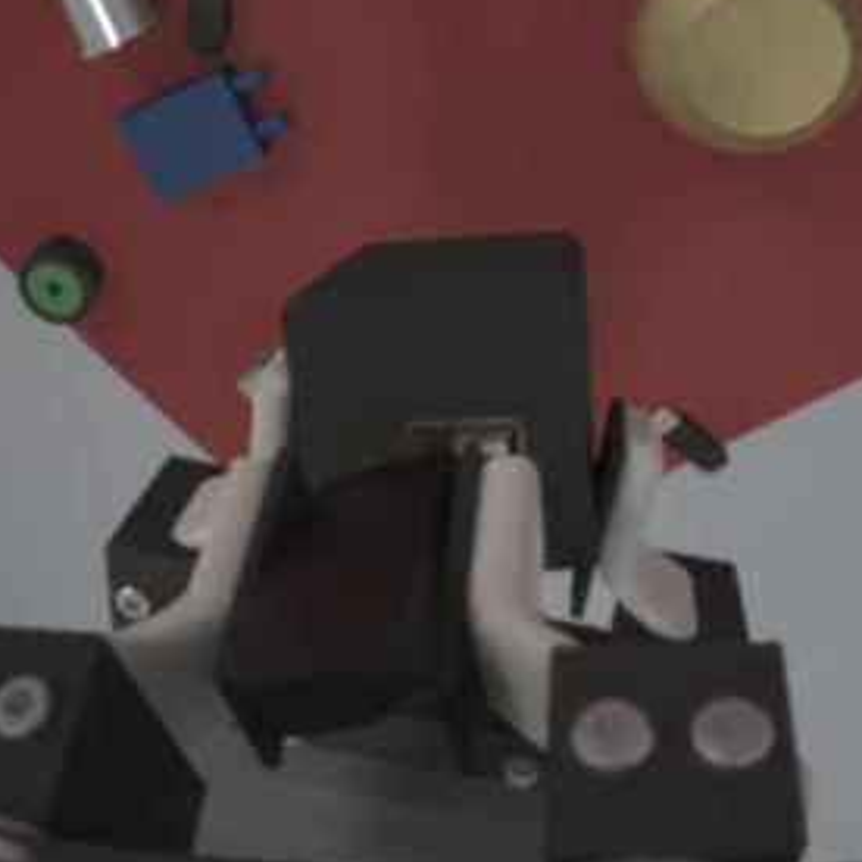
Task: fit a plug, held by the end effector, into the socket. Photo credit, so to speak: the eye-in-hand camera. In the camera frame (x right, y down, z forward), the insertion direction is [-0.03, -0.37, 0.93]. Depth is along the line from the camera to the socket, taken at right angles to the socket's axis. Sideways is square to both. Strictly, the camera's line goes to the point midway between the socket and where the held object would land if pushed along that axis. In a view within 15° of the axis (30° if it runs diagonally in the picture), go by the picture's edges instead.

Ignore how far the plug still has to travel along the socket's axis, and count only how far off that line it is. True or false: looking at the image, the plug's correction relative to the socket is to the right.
True

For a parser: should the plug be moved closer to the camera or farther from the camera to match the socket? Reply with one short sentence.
It should be moved closer to the camera.

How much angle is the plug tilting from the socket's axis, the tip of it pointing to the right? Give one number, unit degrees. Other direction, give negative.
-1

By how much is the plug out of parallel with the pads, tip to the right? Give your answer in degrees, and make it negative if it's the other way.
-1

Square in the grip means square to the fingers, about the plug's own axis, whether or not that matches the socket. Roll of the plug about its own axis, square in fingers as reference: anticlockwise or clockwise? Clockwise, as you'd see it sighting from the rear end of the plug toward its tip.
Anticlockwise

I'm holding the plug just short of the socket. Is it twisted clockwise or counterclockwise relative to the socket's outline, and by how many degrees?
Counterclockwise, 11 degrees.

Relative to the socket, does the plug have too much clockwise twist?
No.

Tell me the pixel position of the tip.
(415,453)

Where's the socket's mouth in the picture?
(465,445)

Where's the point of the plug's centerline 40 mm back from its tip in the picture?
(337,635)

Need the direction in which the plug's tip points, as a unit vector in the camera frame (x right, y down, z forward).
[-0.04, -0.37, 0.93]

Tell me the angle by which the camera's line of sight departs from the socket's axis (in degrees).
23°

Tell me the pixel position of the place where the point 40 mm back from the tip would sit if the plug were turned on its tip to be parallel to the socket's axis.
(330,635)
